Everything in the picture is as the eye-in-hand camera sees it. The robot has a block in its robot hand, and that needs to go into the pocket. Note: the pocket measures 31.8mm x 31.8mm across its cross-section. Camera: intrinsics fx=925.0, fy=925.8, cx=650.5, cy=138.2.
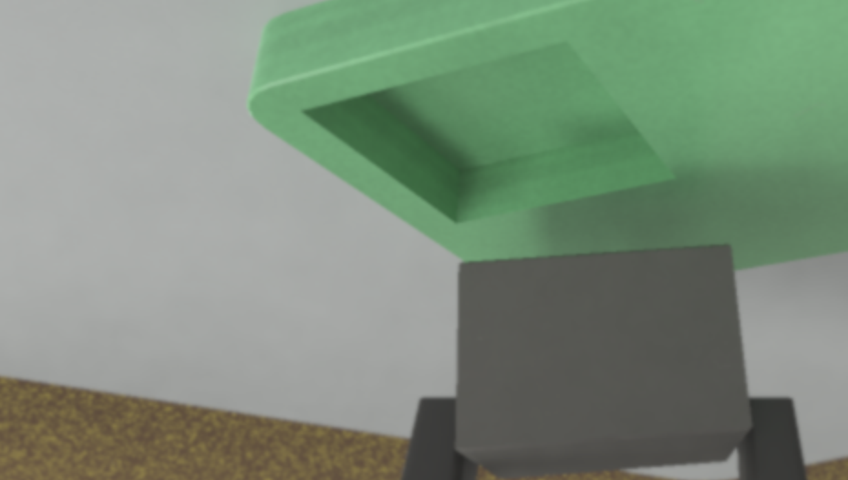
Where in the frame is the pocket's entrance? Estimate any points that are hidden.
(502, 147)

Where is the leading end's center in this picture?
(601, 289)

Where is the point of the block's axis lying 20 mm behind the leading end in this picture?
(609, 453)

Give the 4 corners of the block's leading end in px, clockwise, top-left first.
(458, 261), (731, 242), (713, 312), (497, 327)

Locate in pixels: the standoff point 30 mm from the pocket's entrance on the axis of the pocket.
(488, 406)

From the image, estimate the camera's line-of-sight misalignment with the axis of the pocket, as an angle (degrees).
61 deg

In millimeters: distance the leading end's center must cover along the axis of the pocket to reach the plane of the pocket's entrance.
11 mm

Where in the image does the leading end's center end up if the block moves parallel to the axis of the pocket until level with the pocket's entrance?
(600, 210)

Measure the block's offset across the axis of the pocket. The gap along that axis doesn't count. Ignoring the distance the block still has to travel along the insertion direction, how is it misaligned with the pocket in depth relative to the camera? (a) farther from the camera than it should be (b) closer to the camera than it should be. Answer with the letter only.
a

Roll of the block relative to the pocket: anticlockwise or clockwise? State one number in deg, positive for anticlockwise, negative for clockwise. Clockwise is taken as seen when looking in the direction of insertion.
-21

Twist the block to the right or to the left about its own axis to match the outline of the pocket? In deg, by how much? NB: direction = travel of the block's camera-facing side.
left, 21 deg

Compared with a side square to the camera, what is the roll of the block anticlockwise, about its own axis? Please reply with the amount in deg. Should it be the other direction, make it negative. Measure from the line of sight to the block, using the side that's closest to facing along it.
+2

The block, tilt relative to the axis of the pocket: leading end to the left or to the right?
left

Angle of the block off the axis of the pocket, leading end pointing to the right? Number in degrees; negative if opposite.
-3

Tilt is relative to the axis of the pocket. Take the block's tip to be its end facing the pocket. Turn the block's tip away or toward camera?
away
